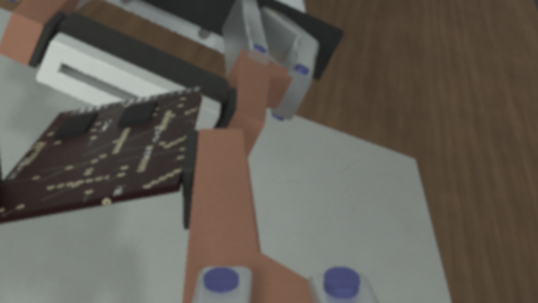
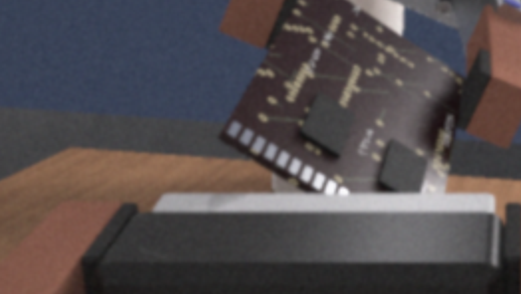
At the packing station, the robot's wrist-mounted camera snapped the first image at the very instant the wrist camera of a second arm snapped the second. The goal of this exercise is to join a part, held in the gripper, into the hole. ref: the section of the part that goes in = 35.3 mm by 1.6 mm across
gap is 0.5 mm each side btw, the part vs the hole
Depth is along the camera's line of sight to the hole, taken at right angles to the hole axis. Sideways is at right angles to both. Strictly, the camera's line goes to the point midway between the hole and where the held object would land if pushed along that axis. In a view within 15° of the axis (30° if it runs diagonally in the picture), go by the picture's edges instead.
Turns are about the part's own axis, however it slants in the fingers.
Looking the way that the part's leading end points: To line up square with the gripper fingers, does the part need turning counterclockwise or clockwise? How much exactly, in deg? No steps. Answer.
Clockwise, 11°

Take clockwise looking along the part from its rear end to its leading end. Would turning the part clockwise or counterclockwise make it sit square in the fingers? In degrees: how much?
Clockwise, 11°

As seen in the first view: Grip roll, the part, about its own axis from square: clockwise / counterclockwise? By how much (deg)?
Counterclockwise, 11°

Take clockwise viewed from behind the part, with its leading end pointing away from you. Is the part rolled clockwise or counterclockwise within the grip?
Counterclockwise
